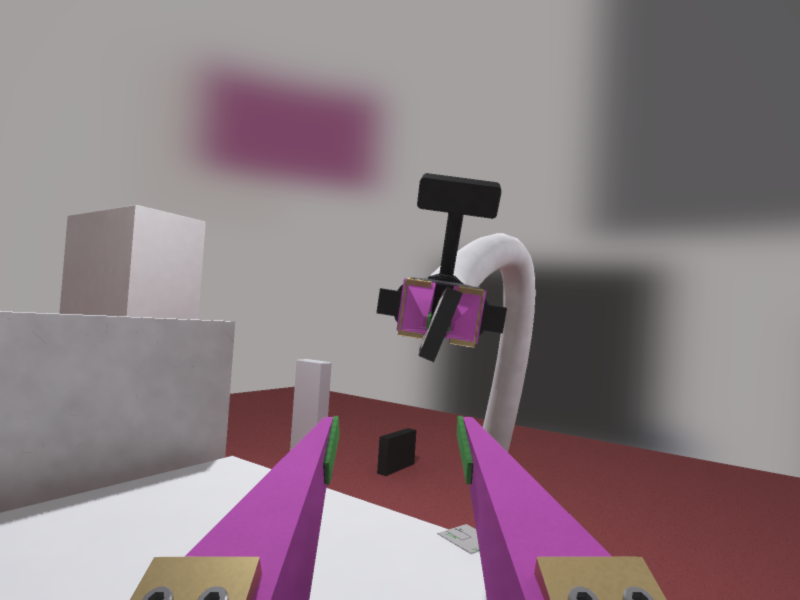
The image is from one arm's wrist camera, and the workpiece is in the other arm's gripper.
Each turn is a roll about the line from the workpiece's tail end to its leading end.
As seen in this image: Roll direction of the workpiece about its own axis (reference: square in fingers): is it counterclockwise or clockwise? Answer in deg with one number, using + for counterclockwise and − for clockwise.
-14
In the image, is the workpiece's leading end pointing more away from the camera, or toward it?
Toward
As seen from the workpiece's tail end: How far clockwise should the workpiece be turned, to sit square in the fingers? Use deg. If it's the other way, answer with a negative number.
+14
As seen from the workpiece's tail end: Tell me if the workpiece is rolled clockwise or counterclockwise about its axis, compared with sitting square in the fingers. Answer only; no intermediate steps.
Counterclockwise
